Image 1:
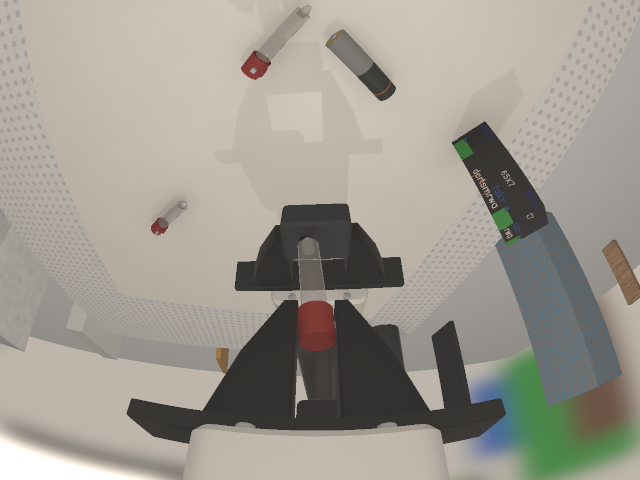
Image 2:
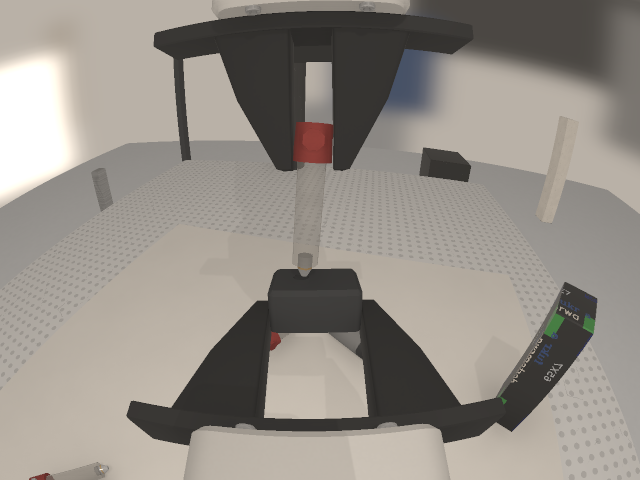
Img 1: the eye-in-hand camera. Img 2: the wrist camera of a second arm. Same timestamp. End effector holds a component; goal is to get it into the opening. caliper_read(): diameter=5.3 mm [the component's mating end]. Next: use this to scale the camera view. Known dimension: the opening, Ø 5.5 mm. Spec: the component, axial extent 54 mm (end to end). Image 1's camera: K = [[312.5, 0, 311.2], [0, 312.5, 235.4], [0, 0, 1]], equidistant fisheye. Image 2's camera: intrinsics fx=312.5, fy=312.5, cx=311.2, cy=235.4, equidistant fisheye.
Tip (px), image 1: [307, 238]
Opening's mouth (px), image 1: [305, 240]
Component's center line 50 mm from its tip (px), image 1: [317, 331]
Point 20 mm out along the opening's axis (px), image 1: [303, 270]
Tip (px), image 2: [304, 275]
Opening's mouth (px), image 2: [301, 276]
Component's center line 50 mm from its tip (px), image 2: [313, 136]
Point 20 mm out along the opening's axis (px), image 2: [299, 223]
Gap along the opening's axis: 0.3 mm
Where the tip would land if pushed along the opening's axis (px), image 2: [304, 275]
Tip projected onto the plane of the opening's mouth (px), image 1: [307, 238]
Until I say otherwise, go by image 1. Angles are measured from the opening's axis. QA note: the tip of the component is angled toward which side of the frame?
Left
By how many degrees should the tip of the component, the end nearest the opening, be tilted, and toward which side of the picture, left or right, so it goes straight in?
5° to the right
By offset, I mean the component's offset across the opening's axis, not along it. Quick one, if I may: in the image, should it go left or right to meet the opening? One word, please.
left
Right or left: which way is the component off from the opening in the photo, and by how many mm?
Right, 1.0 mm
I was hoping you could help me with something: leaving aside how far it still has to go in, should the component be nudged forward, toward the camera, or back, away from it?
back
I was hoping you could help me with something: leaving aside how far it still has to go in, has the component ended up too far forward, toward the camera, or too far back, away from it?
forward
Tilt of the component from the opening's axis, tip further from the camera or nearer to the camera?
Nearer
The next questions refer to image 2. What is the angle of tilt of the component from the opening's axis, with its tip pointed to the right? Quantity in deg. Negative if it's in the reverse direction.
-5
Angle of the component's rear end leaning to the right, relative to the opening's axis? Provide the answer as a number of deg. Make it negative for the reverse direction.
5
